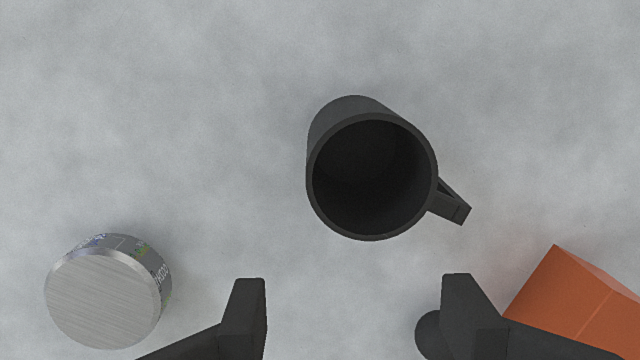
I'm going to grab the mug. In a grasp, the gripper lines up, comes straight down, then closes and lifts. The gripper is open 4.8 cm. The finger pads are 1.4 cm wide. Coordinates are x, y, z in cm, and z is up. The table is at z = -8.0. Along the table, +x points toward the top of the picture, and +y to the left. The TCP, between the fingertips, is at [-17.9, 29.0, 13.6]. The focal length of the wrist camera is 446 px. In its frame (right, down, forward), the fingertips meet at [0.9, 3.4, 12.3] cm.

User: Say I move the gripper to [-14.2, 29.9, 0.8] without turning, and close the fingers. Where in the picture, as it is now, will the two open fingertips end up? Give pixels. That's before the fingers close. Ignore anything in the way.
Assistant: [270, 114] and [361, 112]

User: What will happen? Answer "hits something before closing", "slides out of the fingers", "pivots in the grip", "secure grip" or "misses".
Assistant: hits something before closing

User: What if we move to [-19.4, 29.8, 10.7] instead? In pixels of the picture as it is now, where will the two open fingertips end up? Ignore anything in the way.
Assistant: [254, 298] and [392, 295]

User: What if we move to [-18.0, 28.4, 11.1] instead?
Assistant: [291, 270] and [436, 266]

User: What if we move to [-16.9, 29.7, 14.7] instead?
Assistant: [232, 294] and [426, 289]

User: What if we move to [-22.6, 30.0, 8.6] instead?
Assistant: [258, 343] and [375, 340]

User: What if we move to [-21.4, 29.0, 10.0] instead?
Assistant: [278, 337] and [406, 334]

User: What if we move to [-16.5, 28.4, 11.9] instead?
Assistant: [289, 234] and [446, 231]
